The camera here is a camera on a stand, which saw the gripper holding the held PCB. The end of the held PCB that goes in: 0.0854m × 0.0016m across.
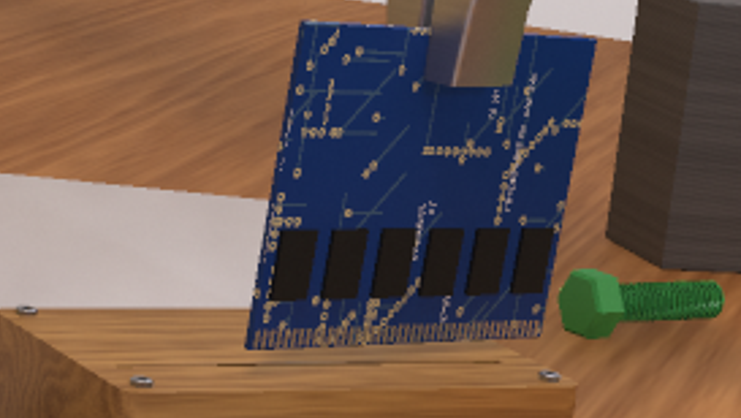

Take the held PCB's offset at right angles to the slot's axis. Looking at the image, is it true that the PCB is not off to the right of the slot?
No
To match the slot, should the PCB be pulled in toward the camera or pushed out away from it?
Pulled in
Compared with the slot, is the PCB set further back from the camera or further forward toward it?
Further back
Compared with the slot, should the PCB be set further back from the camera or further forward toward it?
Further forward
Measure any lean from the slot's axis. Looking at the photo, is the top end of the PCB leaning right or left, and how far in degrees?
Right, 3.2°
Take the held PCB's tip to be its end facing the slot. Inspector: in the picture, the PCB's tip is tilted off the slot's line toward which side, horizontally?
Left
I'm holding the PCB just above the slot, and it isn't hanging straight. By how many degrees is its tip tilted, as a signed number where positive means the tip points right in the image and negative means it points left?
-3.2°
